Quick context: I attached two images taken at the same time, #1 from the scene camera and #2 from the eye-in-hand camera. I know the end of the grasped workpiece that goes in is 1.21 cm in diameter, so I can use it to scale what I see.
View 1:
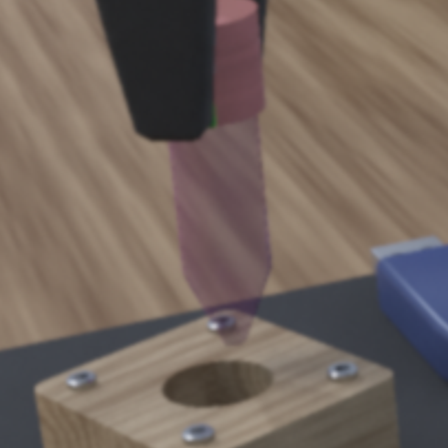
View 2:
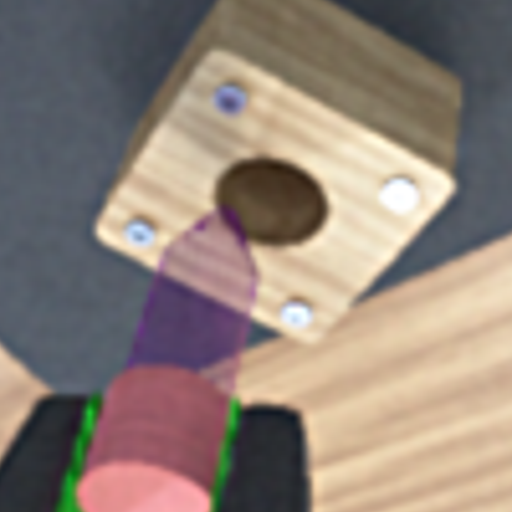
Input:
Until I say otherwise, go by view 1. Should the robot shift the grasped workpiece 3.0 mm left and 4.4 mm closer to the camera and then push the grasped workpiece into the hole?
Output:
Yes. It's already straight, so go ahead.
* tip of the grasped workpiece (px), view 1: (234, 341)
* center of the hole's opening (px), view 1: (217, 383)
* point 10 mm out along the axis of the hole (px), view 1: (209, 315)
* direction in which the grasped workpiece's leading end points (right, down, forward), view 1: [0.09, 0.92, 0.39]
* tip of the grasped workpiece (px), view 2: (225, 214)
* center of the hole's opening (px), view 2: (270, 203)
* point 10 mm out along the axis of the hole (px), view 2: (257, 255)
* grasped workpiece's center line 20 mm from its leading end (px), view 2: (194, 324)
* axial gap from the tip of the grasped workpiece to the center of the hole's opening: 3.9 mm
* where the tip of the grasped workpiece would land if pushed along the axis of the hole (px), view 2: (230, 194)
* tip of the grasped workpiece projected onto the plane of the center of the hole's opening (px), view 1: (238, 367)
